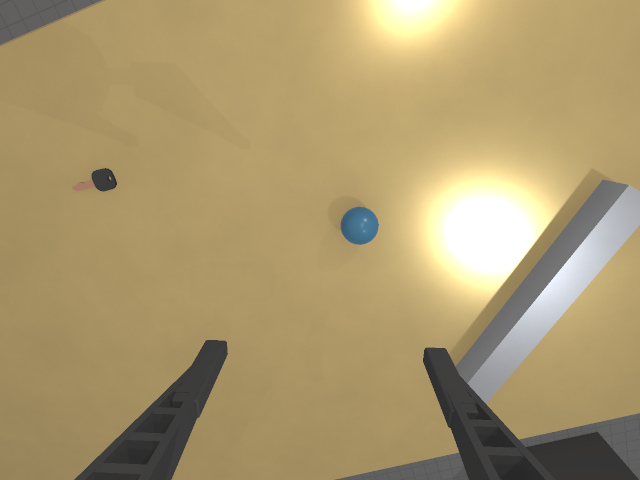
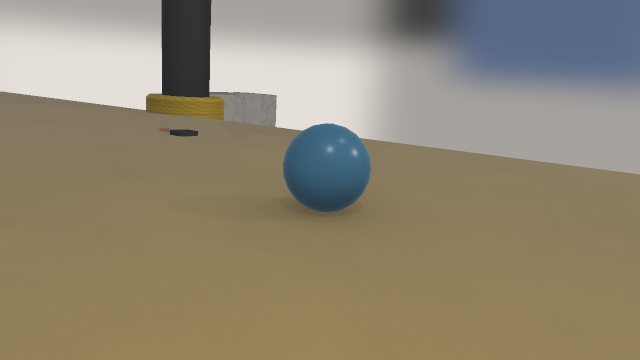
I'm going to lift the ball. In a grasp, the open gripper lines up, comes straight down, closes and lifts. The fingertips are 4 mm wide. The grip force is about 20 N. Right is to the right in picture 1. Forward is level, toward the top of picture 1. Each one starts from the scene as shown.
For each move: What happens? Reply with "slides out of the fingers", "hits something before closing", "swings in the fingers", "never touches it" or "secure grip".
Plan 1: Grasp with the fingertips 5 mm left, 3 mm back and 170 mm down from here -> hits something before closing
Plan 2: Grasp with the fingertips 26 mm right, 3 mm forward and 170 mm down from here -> secure grip
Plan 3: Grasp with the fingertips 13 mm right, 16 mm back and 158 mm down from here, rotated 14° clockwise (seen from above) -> never touches it
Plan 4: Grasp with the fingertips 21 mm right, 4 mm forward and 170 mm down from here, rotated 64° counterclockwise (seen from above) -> secure grip
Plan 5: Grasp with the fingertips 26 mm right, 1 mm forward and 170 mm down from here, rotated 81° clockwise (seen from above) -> secure grip
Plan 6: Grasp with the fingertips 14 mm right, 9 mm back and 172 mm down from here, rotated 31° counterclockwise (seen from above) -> secure grip
